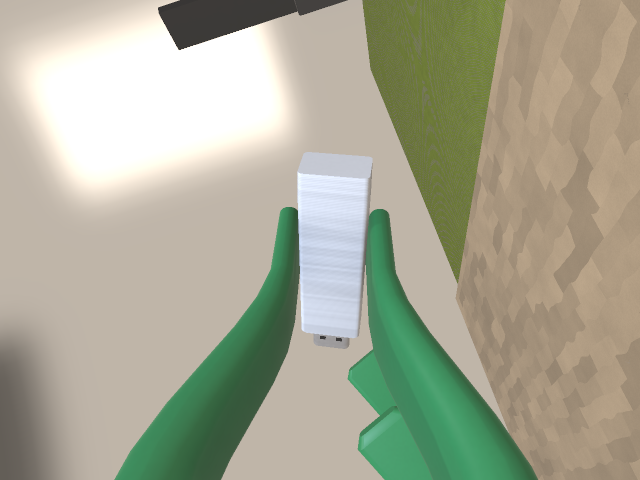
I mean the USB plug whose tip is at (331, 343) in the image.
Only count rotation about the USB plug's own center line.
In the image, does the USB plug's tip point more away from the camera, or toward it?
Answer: Away
